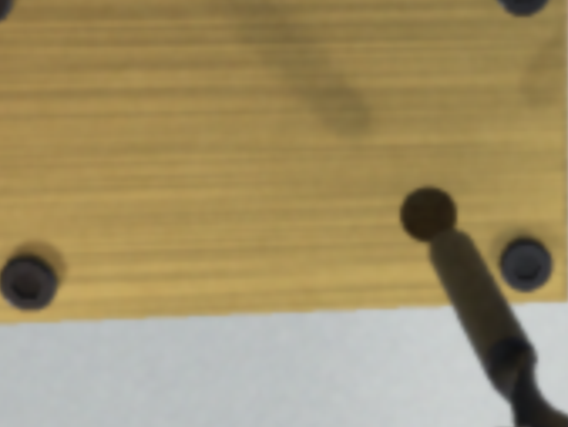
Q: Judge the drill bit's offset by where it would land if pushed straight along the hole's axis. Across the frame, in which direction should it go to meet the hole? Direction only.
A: left
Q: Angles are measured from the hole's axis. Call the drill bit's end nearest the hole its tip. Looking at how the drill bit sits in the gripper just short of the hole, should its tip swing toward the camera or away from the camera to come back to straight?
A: Its tip should swing 7° away from the camera.
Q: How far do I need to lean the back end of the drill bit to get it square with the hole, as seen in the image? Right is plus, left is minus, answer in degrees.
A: -8°
